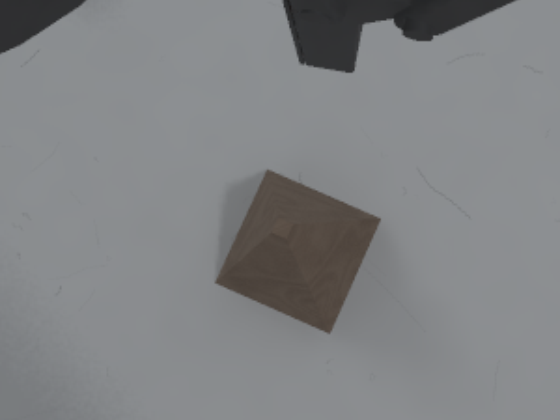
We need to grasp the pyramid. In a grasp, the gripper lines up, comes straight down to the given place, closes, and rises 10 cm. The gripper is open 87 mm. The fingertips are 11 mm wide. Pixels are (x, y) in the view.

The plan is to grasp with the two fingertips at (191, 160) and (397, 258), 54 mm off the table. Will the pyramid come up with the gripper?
Yes
